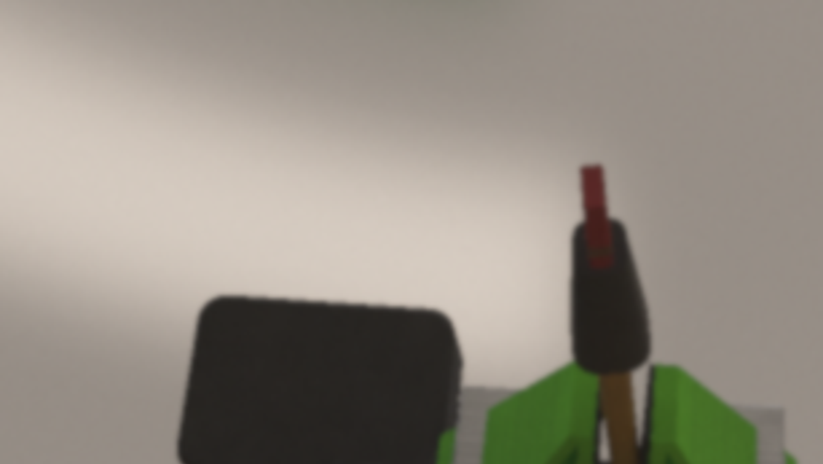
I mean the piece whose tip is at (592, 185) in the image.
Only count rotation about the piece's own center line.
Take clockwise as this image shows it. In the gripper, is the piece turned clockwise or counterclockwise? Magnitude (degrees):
Counterclockwise, 7°
